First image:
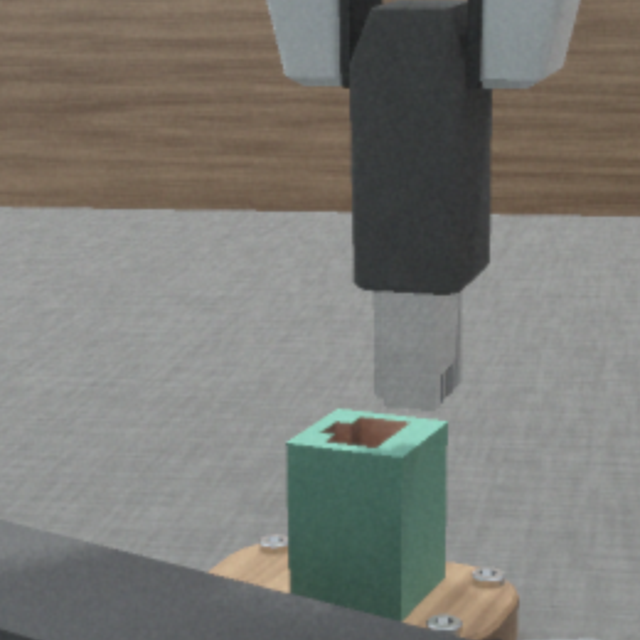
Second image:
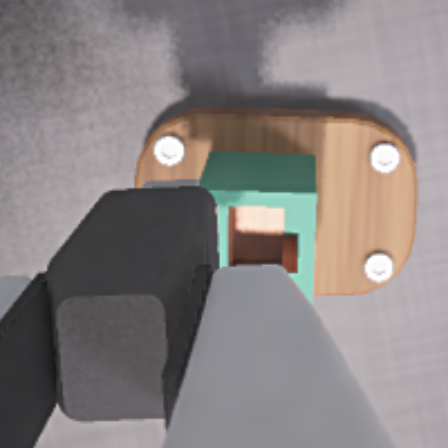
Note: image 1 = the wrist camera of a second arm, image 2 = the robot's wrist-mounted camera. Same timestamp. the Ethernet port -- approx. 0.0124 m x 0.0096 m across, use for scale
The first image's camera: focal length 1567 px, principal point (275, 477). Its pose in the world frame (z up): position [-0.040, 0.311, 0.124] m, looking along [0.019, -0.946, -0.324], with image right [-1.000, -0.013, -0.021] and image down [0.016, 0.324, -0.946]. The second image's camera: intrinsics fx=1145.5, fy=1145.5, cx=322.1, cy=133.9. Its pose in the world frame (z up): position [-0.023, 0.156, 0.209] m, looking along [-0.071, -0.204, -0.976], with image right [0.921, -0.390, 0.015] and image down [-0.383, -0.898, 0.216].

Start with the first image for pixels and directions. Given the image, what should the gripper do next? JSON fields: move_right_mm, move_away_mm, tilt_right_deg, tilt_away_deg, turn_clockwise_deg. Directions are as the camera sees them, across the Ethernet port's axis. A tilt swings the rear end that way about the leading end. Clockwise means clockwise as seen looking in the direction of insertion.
{"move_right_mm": -7.0, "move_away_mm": 9.0, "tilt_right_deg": 1, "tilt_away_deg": 3, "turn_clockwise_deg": 5}

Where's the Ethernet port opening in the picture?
(368, 431)

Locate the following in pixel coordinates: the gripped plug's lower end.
(423, 395)

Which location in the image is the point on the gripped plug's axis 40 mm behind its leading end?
(422, 63)

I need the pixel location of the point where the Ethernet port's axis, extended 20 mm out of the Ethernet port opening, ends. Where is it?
(368, 281)

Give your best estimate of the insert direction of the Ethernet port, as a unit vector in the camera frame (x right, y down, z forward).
[0.02, 0.95, 0.32]

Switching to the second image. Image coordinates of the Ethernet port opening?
(254, 251)

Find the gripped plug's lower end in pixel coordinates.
(175, 224)

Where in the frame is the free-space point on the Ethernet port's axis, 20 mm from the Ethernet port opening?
(247, 305)

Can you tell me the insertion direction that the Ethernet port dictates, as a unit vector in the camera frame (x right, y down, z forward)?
[-0.01, -0.22, 0.98]

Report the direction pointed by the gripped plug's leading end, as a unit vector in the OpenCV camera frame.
[-0.01, -0.17, 0.99]

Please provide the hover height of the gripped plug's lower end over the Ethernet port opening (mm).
7.5 mm

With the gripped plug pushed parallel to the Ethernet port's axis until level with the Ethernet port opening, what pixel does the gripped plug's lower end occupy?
(181, 207)

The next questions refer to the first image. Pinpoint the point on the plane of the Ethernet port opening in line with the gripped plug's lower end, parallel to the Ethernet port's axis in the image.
(422, 453)
